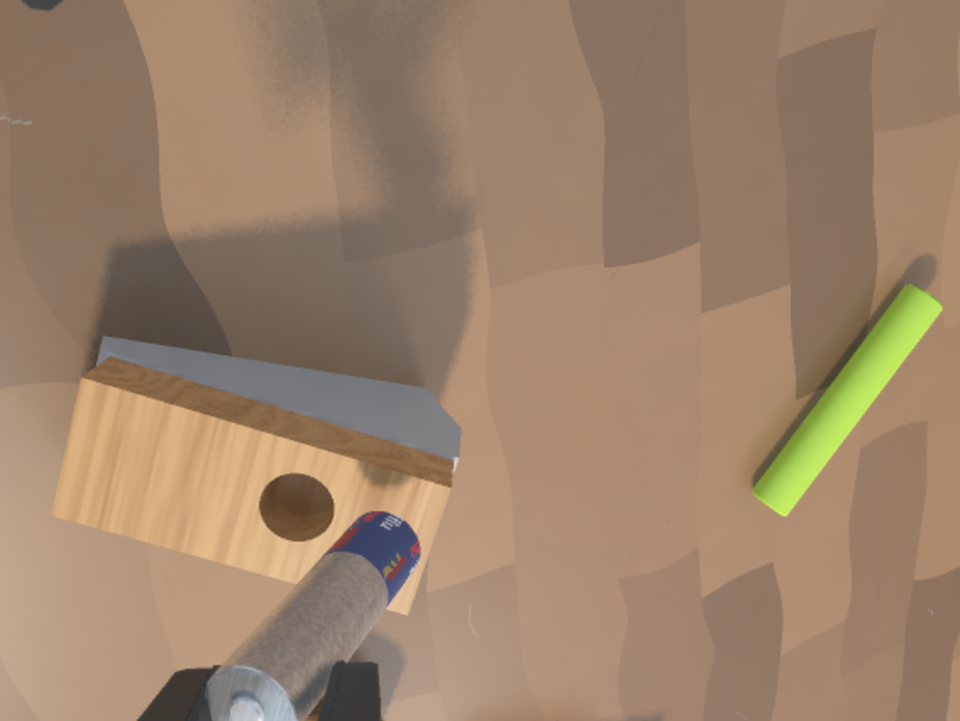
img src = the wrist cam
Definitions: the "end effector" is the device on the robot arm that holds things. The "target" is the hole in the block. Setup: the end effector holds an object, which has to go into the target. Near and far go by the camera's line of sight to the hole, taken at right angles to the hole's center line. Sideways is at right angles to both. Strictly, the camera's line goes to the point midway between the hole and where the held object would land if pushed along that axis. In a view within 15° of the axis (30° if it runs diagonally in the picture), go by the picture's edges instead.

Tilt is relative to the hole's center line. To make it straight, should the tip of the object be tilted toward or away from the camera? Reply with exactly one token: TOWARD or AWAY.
AWAY

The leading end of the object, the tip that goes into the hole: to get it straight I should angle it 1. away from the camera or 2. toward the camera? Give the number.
1

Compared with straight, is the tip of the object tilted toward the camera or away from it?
The tip is tilted 8° toward the camera.

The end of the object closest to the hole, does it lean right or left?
It leans right.

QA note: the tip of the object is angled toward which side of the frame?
Right

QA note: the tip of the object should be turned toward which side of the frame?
Left

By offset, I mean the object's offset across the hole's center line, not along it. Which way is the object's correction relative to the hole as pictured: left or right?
Left

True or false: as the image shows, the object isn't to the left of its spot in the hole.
True
